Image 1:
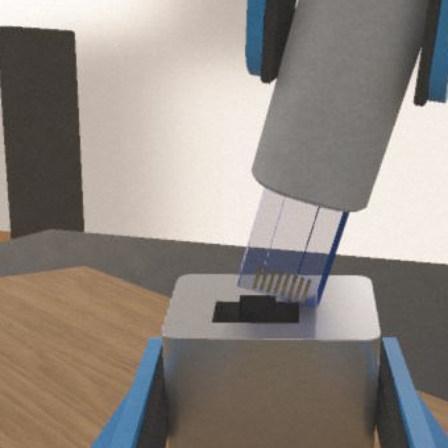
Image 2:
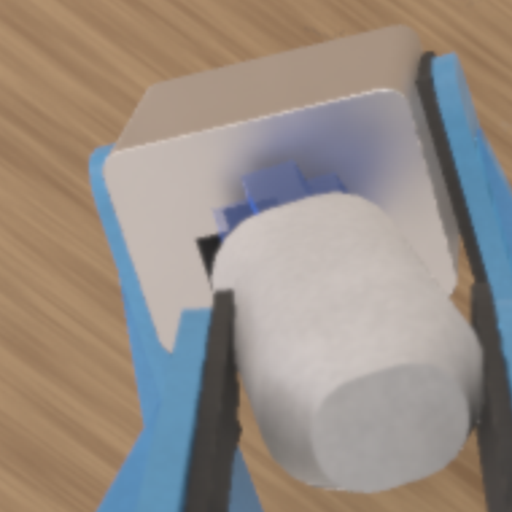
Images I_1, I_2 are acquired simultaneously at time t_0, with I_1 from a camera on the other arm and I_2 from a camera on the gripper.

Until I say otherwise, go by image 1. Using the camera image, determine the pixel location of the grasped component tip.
(277, 289)
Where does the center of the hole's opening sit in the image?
(256, 312)
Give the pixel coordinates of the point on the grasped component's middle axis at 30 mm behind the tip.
(342, 81)
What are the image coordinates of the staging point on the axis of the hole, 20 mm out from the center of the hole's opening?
(255, 172)
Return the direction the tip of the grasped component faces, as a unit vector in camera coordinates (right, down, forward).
[-0.27, 0.87, 0.41]
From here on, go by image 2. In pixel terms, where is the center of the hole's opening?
(266, 258)
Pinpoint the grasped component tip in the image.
(282, 223)
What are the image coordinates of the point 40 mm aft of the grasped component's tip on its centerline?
(364, 378)
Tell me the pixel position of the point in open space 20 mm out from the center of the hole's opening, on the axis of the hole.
(237, 352)
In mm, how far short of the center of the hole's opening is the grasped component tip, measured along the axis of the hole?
1.8 mm
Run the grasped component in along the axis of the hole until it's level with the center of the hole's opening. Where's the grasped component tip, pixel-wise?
(285, 215)
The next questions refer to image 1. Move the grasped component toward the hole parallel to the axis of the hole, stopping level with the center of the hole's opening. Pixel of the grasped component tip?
(277, 301)
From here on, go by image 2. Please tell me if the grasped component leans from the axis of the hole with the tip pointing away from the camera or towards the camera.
away
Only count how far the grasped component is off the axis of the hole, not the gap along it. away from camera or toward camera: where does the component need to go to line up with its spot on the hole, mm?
away from camera, 4.6 mm
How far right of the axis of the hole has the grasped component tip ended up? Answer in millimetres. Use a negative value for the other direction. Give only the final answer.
0.5
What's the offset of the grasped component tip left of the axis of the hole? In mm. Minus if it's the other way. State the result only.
-0.5
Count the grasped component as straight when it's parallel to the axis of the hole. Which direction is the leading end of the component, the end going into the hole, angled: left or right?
left
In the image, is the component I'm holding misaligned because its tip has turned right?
No
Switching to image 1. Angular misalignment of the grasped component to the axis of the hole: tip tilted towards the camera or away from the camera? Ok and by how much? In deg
towards, 1 degree
